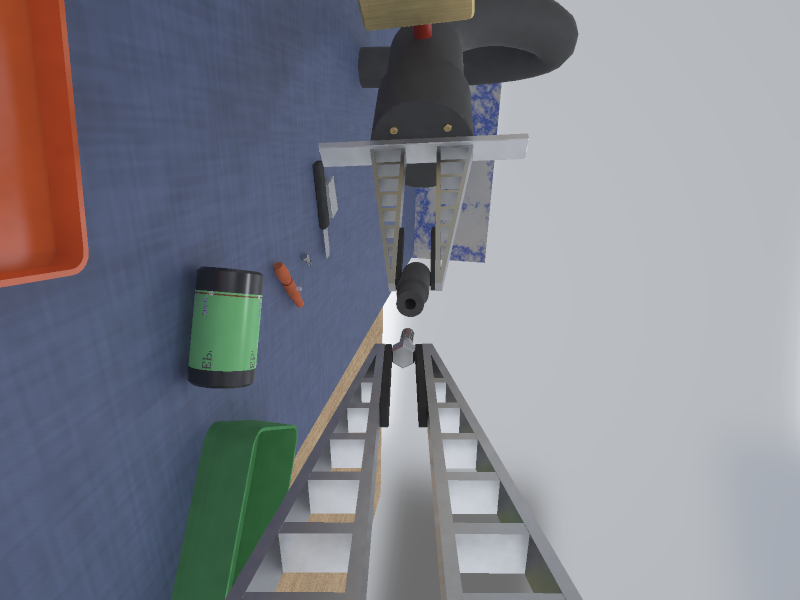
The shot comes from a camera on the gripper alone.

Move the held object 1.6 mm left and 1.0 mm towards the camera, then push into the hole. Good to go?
Yes. It's already straight, so go ahead.
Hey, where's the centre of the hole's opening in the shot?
(410, 304)
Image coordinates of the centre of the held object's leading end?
(408, 333)
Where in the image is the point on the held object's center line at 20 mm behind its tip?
(403, 356)
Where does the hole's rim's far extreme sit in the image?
(408, 309)
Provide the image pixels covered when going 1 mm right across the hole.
2.3
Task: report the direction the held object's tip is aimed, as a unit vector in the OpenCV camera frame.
[0.10, -0.31, 0.94]
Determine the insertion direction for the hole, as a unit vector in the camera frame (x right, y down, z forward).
[0.10, -0.34, 0.93]
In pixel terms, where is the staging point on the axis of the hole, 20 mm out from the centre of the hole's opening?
(406, 321)
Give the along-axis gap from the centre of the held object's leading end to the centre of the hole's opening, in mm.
28.3 mm
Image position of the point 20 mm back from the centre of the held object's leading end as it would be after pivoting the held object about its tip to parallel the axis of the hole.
(403, 357)
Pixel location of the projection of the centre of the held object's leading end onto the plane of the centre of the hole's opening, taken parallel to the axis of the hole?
(413, 306)
